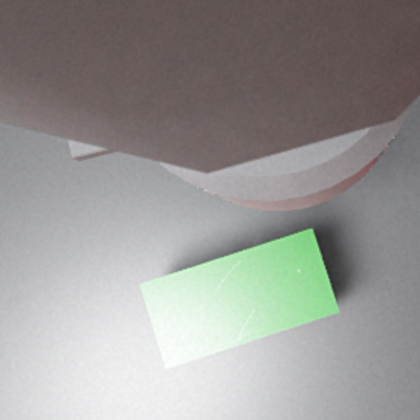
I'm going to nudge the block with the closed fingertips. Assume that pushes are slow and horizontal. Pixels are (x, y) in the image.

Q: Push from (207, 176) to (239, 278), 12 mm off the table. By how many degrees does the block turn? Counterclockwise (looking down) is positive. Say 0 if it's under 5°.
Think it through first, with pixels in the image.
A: In the image, it goes mostly down.
The center of mass is at (244, 294).
The push's line passes through the center of mass.
Pushing down, through the center of mass, slides it with almost no turn.
Answer: 0
